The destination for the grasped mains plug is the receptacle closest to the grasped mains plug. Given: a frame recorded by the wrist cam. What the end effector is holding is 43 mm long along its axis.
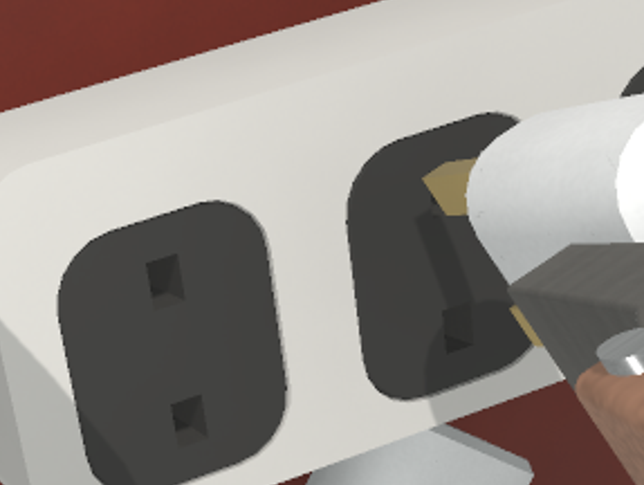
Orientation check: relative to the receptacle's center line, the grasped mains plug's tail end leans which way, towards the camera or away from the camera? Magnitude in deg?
towards, 14 degrees
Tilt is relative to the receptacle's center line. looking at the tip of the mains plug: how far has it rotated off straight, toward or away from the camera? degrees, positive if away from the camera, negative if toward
+14°
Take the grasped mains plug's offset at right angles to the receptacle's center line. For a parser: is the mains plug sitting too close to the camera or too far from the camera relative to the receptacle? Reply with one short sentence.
It is too close to the camera.
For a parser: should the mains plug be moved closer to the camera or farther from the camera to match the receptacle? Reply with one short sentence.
It should be moved farther from the camera.
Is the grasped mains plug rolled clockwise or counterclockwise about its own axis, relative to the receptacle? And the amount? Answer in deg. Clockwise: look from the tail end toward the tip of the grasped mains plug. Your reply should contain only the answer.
counterclockwise, 18 degrees
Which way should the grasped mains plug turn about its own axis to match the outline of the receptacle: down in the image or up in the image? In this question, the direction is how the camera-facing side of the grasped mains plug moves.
up
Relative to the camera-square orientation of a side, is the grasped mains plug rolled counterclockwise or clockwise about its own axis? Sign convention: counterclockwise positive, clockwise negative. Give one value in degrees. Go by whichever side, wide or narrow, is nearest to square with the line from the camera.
+34
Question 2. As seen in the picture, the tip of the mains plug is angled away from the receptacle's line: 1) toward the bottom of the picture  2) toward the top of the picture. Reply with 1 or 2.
1
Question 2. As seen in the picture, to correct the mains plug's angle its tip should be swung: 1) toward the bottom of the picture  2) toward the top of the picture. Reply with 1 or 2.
2
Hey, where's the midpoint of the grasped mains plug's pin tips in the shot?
(487, 254)
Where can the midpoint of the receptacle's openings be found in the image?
(451, 260)
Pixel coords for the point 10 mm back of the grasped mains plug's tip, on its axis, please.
(540, 254)
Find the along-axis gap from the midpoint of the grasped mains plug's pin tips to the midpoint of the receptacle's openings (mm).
8.5 mm
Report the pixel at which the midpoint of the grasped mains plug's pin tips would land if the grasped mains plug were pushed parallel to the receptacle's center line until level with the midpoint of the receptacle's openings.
(438, 242)
